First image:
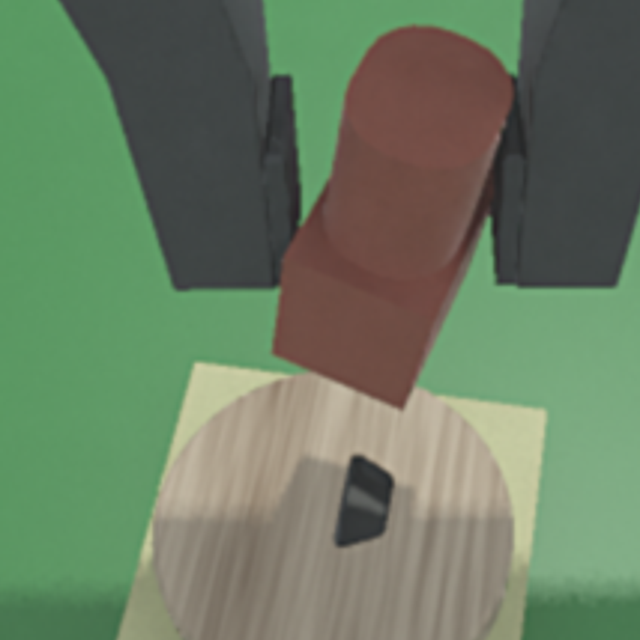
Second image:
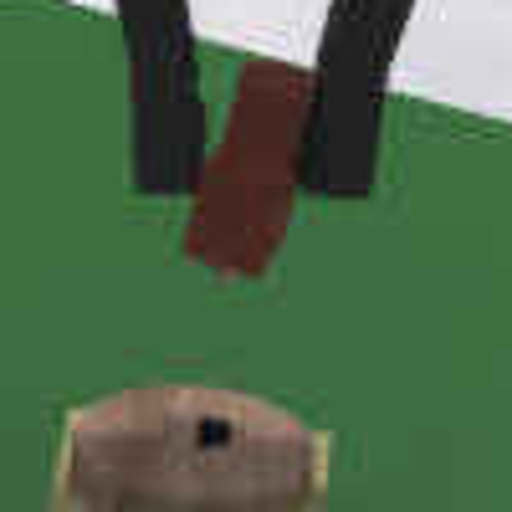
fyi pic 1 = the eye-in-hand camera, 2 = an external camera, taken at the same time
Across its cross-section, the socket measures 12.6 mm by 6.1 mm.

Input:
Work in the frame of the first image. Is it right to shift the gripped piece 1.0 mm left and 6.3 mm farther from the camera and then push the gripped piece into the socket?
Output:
Not yet. That move goes the wrong way. Swing the gripped piece's rear end 8.8° left and 2.0° farther from the camera, pivoting on its bottom. Twist it 12.8° counterclockwise, as seen from its rear end. Shift the gripped piece 1.0 mm left and 6.3 mm closer to the camera. Then slide it straight in.
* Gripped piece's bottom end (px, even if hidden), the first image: [365, 338]
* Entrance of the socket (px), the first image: [366, 502]
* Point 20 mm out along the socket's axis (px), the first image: [361, 425]
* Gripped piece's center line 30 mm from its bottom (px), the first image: [412, 163]
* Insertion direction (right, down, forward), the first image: [-0.01, 0.51, 0.86]
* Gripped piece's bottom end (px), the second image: [225, 276]
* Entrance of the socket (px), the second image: [214, 432]
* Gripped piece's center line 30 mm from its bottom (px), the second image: [265, 122]
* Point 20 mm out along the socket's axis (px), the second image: [222, 331]
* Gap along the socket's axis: 27.5 mm
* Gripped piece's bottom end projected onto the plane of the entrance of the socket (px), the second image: [214, 416]
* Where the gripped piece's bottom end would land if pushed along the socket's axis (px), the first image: [371, 454]
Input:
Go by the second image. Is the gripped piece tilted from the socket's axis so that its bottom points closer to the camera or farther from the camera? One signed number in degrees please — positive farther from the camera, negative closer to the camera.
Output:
0.3
